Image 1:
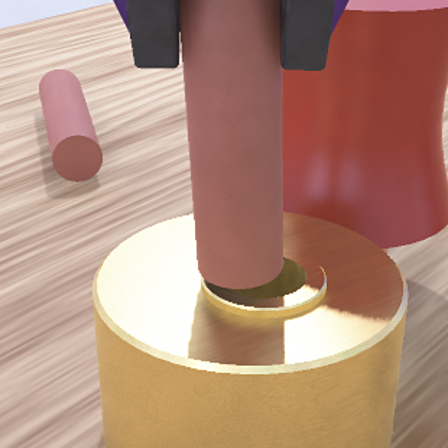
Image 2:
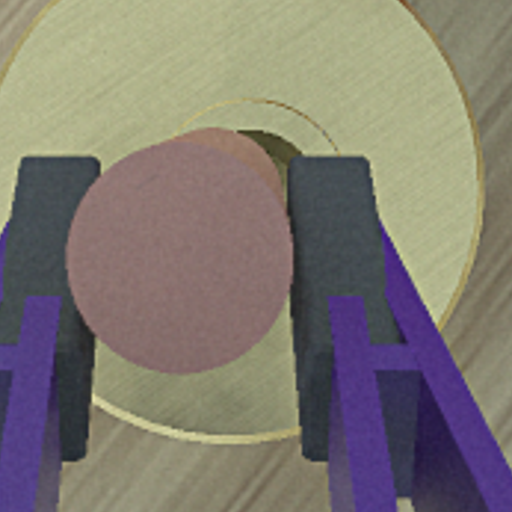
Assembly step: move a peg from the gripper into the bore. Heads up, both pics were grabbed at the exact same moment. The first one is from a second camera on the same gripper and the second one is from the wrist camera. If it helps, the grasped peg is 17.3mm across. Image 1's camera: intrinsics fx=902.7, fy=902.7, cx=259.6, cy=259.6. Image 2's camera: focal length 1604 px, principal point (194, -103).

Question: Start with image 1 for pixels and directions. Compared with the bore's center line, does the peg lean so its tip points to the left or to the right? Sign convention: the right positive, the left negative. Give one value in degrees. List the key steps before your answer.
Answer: Tip at (240, 263)
50 mm back along its center line: (230, 19)
If it were straight, that would be at (243, 12)
The difference has a component of 12.3 px to the left
At about 5.85 px/mm, that's 12.3 / 5.85 = 2.1 mm
Its tail end leans asin(2.1 / 50) = 2° that way, so its tip points to the right
Final answer: 2
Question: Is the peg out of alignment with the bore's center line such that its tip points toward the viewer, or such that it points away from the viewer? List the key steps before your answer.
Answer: If it were straight, the peg would be seen about 60° from end-on
It's seen about 55° from end-on
Its tail end leans 60 - 55 = 5° toward the viewer, so its tip points away from the viewer
Final answer: away
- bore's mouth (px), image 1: (263, 275)
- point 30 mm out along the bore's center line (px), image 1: (267, 135)
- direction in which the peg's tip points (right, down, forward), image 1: [0.02, 0.82, 0.57]
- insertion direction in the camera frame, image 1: [-0.02, 0.87, 0.49]
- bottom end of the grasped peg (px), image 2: (212, 198)
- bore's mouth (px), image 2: (250, 200)
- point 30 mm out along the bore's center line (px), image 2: (260, 192)
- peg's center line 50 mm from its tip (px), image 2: (194, 230)
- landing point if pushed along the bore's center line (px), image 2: (212, 199)
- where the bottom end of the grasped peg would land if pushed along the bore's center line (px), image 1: (240, 274)
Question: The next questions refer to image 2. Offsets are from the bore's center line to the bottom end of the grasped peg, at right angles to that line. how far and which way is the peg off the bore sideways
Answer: 4.7 mm left
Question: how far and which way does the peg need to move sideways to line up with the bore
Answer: 4.7 mm right
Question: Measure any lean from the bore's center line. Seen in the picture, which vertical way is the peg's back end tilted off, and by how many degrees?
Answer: Down, 5°
